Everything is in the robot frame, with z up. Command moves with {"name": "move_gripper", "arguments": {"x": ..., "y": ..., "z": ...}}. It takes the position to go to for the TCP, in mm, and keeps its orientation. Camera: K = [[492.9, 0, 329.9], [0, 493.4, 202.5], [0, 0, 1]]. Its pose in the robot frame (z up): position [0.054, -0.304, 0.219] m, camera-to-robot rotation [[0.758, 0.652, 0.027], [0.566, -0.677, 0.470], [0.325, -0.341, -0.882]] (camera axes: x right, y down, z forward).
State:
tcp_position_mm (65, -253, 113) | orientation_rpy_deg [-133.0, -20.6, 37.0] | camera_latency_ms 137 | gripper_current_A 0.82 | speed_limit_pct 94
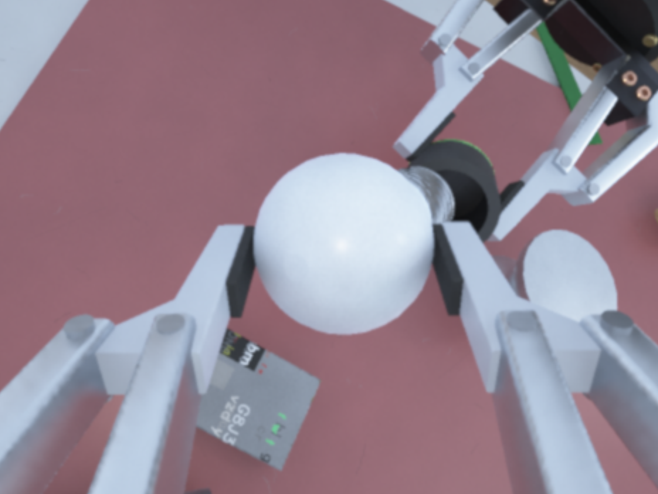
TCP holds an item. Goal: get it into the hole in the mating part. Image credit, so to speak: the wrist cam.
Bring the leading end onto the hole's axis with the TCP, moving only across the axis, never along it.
{"name": "move_gripper", "arguments": {"x": 74, "y": -250, "z": 117}}
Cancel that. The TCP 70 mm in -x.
{"name": "move_gripper", "arguments": {"x": -5, "y": -253, "z": 113}}
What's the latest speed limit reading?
94%
